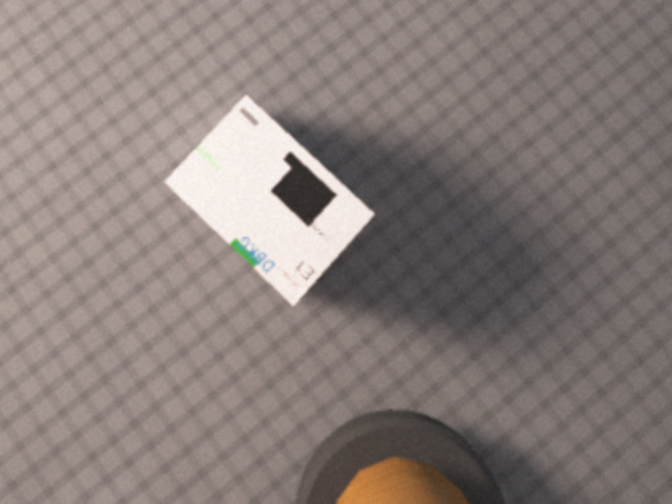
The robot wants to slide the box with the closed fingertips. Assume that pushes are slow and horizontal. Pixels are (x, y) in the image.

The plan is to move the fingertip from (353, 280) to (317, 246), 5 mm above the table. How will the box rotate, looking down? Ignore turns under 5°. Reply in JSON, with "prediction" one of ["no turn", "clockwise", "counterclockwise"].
{"prediction": "no turn"}
